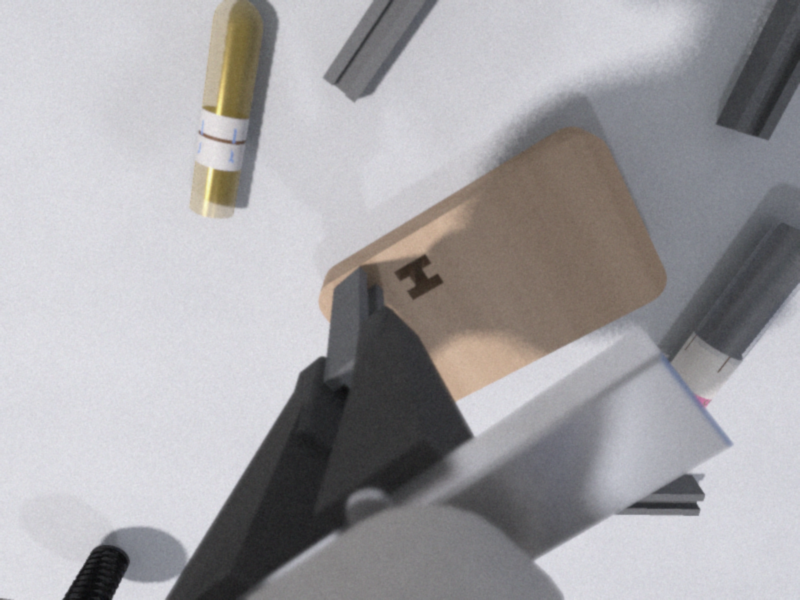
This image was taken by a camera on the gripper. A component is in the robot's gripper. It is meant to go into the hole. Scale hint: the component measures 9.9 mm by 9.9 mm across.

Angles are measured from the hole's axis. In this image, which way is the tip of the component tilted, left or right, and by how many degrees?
Left, 3.6 degrees
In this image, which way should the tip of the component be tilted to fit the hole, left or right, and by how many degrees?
Right, 3.6 degrees
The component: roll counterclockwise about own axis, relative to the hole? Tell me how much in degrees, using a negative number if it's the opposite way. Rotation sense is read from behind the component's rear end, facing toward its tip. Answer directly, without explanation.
9.2
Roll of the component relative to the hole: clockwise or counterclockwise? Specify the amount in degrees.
Counterclockwise, 9.2°
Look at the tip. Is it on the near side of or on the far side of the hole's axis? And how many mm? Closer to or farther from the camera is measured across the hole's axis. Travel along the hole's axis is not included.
Far side, 4.2 mm
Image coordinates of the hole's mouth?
(418, 277)
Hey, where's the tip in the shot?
(358, 289)
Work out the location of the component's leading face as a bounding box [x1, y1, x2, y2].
[334, 268, 382, 309]
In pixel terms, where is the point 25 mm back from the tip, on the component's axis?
(358, 331)
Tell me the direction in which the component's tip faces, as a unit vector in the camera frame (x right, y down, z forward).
[-0.06, -0.42, 0.90]
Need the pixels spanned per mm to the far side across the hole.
3.3
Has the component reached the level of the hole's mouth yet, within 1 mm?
Yes
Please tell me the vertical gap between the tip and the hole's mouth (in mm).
0.6 mm
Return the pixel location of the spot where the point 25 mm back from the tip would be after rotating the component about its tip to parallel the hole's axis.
(351, 330)
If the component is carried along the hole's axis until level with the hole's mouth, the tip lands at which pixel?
(358, 288)
